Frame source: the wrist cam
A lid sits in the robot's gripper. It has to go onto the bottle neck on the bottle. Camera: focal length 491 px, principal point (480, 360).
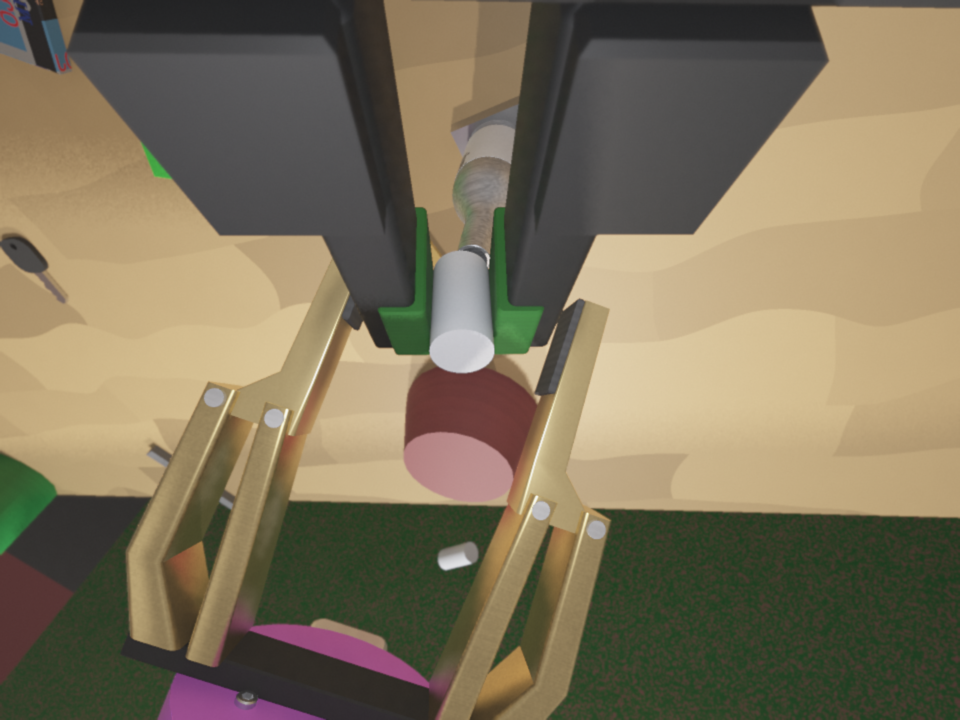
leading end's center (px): (461, 272)
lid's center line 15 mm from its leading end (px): (461, 310)
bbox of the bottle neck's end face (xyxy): [455, 245, 490, 274]
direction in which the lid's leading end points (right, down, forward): [-0.03, -0.75, 0.66]
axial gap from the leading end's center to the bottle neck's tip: 5.7 mm
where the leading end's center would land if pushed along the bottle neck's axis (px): (464, 259)
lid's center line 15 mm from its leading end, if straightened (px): (451, 310)

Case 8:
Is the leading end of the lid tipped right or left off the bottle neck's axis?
left

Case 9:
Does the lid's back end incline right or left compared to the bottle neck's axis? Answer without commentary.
right

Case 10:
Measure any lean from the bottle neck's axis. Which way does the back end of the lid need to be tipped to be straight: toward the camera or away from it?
The back end needs to be tipped away from the camera.

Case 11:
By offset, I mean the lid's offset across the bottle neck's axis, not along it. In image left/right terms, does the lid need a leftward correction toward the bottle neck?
No

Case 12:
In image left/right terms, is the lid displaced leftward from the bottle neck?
Yes
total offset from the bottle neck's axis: 2.4 mm
